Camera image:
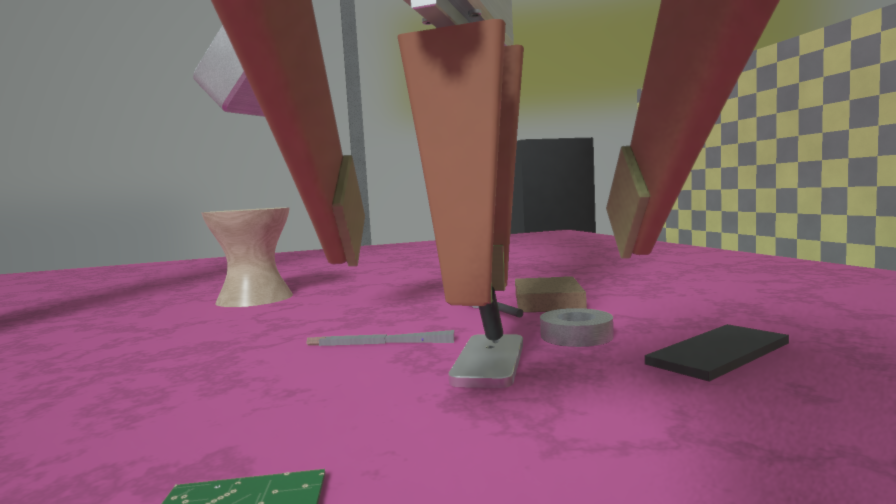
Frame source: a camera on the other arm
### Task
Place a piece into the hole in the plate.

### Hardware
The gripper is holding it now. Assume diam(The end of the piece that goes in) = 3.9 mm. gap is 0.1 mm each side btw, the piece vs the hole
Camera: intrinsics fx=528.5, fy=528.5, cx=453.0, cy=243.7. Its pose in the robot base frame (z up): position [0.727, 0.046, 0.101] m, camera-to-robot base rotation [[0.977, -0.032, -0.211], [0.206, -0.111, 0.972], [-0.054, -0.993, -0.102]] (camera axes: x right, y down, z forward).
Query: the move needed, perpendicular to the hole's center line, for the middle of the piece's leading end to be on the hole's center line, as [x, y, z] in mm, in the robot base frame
[-3.0, 0.3, 0.0]
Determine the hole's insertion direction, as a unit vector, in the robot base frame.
[0.00, 0.00, -1.00]
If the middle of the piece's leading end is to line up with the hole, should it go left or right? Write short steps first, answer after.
Tip at (495, 340), hole at (490, 347)
Gap along the axis ≈ 3.4 mm
Pushed straight in, it lands at (496, 347)
Its miss has a component of 6.0 px right
Scale that way ≈ 2.08 px/mm
Offset = 6.0 / 2.08 = 2.9 mm
=> Left
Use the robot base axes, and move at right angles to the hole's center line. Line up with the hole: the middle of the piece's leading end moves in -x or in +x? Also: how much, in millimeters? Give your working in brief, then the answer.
Move right ≈ -2.9 mm, along [0.99, 0.15, 0.00]
Move away from the camera ≈ 0.7 mm, along [-0.15, 0.99, 0.00]
x: -2.9 × 0.99 + 0.7 × -0.15 = -3.0 mm
=> -x, 3.0 mm
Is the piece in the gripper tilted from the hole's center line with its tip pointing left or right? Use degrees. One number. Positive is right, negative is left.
7
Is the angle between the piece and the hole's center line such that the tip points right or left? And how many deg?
Right, 7 degrees
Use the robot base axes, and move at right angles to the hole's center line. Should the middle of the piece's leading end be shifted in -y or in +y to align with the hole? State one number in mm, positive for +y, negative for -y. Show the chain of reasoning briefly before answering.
Move right ≈ -2.9 mm, along [0.99, 0.15, 0.00]
Move away from the camera ≈ 0.7 mm, along [-0.15, 0.99, 0.00]
y: -2.9 × 0.15 + 0.7 × 0.99 = 0.3 mm
=> 0.3
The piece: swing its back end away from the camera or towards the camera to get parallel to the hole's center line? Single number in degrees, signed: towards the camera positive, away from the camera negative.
-33
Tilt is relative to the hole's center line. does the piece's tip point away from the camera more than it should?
yes
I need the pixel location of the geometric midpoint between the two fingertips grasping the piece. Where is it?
(478, 296)
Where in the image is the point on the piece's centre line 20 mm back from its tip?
(489, 311)
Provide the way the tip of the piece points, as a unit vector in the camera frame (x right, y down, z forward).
[0.20, 0.77, 0.61]
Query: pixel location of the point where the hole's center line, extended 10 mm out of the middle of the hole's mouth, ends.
(489, 326)
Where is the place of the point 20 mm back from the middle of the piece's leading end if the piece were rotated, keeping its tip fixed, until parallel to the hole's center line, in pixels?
(493, 299)
